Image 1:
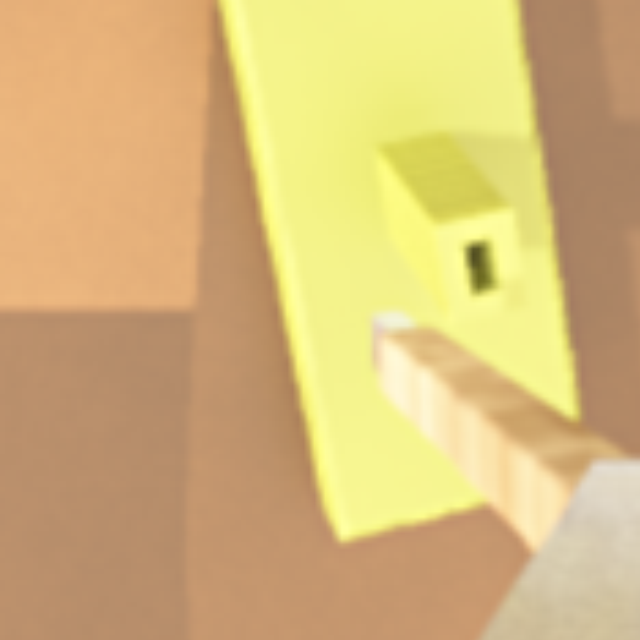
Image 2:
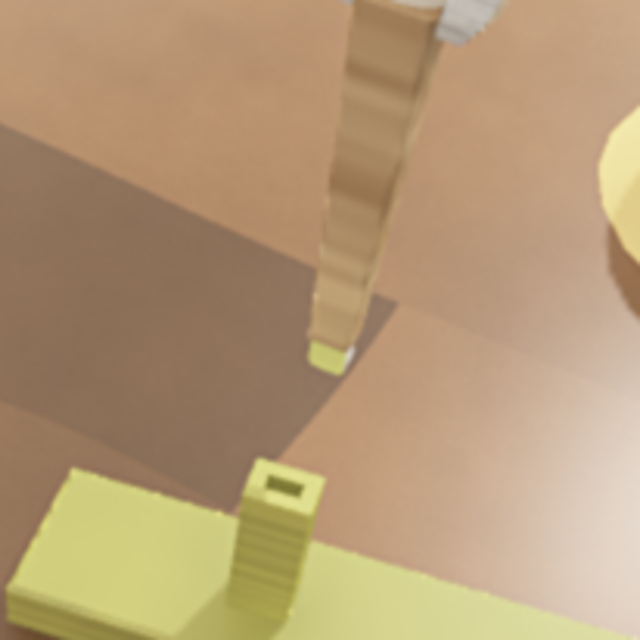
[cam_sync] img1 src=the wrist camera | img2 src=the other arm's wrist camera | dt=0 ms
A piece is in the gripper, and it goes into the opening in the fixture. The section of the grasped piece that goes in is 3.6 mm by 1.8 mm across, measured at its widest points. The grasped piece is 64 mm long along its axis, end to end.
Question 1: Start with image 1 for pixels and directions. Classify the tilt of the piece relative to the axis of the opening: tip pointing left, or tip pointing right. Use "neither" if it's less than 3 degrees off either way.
Left
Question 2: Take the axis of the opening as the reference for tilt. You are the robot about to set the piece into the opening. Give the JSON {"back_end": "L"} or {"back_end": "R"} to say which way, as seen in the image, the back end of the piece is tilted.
{"back_end": "R"}
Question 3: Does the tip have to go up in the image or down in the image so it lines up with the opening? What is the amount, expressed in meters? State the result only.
0.0004 m up
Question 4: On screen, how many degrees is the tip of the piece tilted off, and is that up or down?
2°, down
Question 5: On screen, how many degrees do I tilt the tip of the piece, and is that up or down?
2°, up
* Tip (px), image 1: [381, 336]
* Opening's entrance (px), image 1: [481, 267]
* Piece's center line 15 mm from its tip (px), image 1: [478, 416]
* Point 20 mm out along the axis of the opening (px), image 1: [570, 382]
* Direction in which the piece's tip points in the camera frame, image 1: [-0.45, -0.39, 0.80]
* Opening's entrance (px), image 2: [284, 486]
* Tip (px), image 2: [328, 364]
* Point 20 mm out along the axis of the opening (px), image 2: [316, 321]
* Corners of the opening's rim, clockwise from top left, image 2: [268, 473], [305, 484], [299, 499], [262, 488]
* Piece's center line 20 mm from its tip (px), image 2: [362, 201]
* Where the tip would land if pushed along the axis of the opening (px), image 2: [314, 429]
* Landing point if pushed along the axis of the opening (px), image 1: [351, 288]
